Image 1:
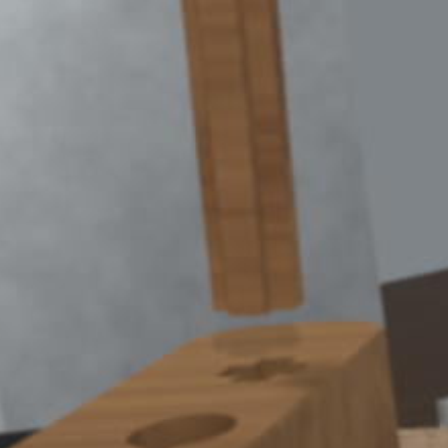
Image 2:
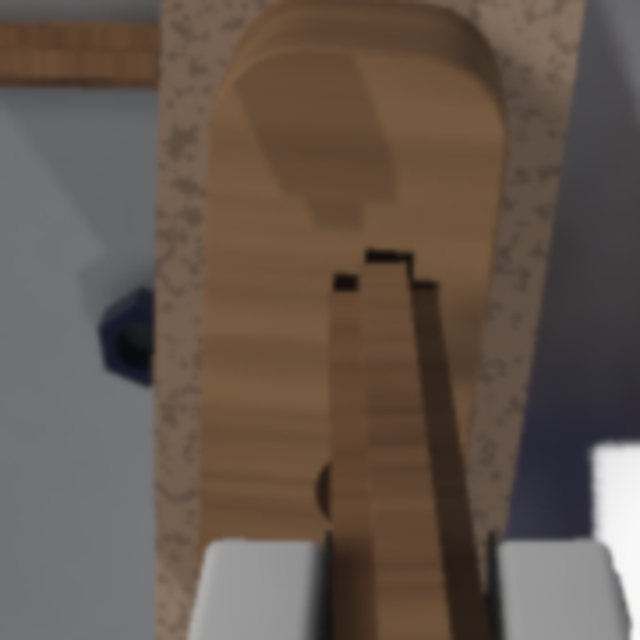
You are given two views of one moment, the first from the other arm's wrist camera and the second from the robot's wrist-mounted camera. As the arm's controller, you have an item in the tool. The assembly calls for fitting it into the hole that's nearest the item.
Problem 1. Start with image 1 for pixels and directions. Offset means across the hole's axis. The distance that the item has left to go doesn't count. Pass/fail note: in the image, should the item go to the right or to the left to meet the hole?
To the left
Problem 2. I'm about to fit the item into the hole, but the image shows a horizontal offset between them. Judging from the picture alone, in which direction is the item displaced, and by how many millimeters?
Right, 1 mm.
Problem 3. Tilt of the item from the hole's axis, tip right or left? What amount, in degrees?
3° left
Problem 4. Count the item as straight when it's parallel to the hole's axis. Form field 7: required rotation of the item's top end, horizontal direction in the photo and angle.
Left, 3°
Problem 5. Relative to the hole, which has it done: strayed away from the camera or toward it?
away
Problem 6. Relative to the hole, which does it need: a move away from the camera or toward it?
toward
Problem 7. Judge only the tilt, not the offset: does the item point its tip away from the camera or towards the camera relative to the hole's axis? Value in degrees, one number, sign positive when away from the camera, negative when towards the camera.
2
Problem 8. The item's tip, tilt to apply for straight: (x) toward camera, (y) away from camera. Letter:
x
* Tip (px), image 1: (259, 306)
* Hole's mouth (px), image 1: (264, 369)
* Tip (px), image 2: (382, 311)
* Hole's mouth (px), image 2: (385, 298)
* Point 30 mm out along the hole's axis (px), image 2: (380, 416)
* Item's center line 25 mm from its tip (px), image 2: (391, 417)
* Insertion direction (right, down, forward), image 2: [0.00, -0.53, 0.85]
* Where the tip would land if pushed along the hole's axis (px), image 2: (384, 277)
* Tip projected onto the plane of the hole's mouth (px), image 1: (268, 364)
